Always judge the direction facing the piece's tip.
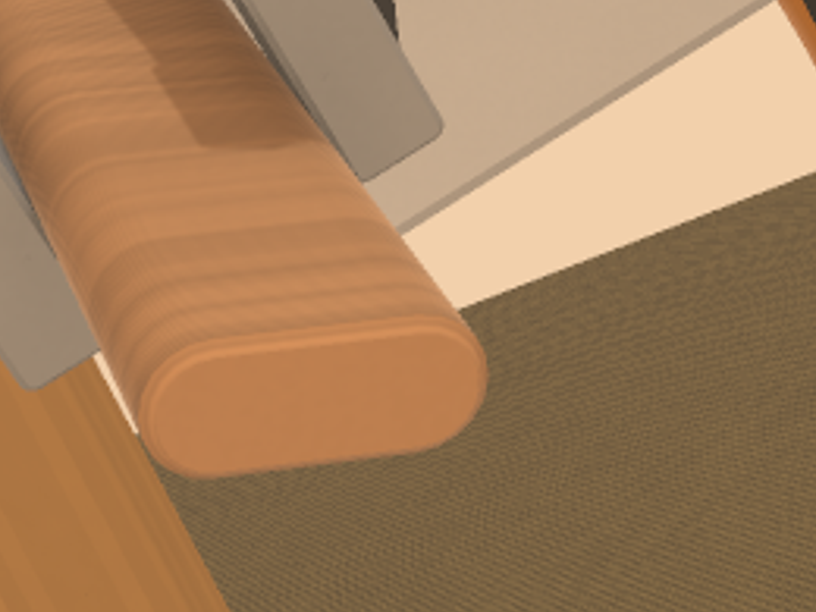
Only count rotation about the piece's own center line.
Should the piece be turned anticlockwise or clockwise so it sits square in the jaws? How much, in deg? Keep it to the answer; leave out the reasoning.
29 degrees anticlockwise
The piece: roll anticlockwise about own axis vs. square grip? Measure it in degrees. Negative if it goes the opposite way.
-29
